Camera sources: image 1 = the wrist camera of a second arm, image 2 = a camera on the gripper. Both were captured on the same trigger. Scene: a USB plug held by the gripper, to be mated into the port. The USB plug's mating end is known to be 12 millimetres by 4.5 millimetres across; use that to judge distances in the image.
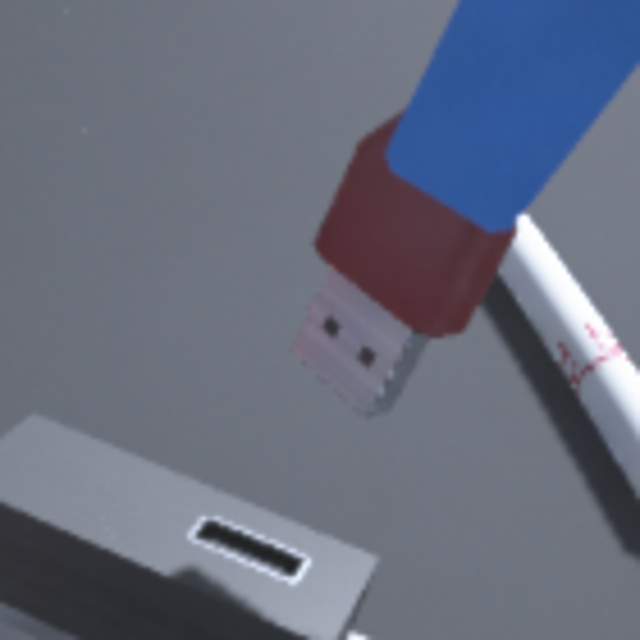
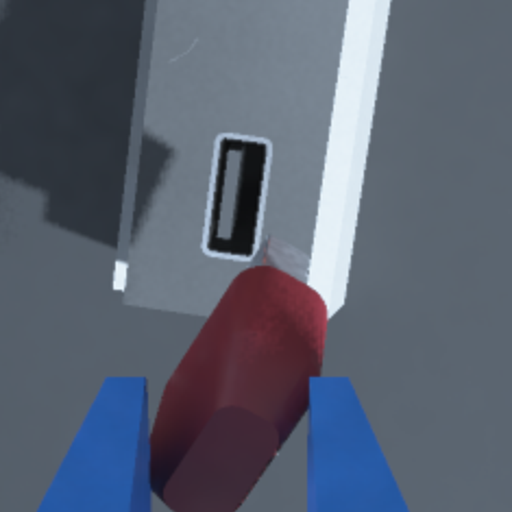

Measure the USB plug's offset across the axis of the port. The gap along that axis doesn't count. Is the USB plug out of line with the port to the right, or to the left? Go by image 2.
right

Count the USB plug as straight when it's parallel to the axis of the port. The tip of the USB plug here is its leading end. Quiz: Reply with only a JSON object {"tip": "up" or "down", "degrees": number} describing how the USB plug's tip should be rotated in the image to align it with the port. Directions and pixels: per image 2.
{"tip": "down", "degrees": 9}

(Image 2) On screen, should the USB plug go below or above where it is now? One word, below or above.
above

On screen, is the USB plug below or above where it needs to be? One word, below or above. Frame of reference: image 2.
below

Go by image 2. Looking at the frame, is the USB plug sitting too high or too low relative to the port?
Too low

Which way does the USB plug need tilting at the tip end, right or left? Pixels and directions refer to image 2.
Left

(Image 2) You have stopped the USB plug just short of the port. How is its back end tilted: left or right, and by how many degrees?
Left, 2°

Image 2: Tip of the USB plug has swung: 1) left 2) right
2

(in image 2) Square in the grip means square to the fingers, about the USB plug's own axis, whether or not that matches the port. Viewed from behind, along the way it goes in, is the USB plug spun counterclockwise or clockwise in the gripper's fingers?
clockwise

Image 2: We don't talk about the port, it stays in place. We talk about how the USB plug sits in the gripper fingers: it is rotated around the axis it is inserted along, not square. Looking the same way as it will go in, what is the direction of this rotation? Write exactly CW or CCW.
CW

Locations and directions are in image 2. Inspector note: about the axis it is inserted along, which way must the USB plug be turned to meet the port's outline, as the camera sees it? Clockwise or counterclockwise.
counterclockwise

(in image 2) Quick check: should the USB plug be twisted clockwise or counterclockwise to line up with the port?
counterclockwise
